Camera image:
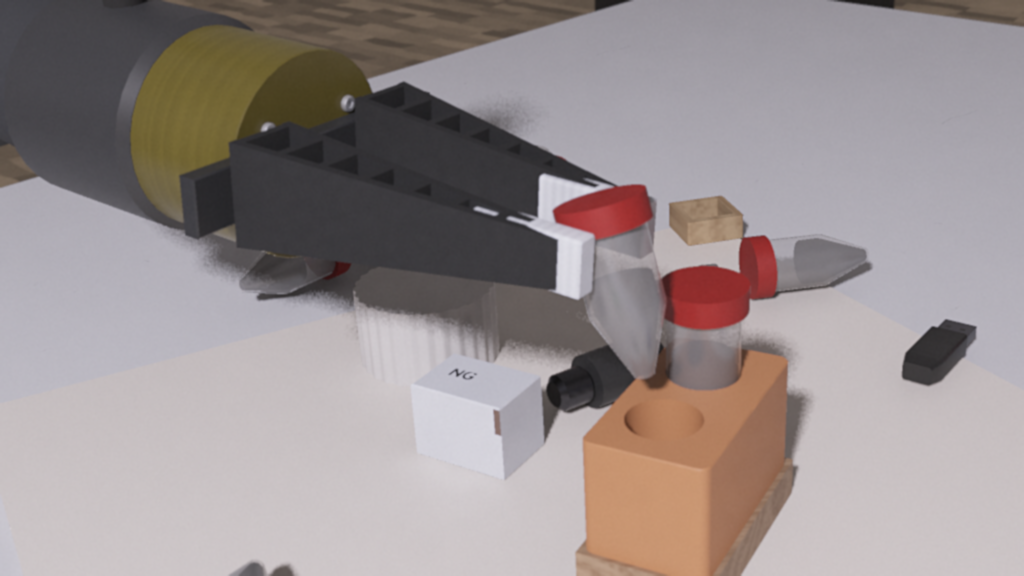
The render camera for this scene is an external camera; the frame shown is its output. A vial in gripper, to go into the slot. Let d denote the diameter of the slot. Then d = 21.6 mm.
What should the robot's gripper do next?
Swing the vial's upper end 13° right and 10° to the near side, pivoting on its lower end. Shift the vial 5 mm right and 3 mm to the near side. Then push it straight in.
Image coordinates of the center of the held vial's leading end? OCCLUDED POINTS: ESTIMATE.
[644, 375]
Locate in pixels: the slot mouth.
[663, 419]
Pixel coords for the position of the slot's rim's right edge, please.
[704, 419]
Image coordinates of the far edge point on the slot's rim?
[663, 399]
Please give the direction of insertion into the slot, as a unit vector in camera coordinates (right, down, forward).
[0.05, 0.90, 0.43]
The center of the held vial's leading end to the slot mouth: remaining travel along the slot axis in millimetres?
12 mm
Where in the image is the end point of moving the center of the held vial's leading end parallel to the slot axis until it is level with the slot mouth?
[645, 413]
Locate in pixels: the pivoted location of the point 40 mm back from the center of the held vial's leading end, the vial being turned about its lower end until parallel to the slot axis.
[643, 237]
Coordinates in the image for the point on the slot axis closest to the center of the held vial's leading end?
[663, 380]
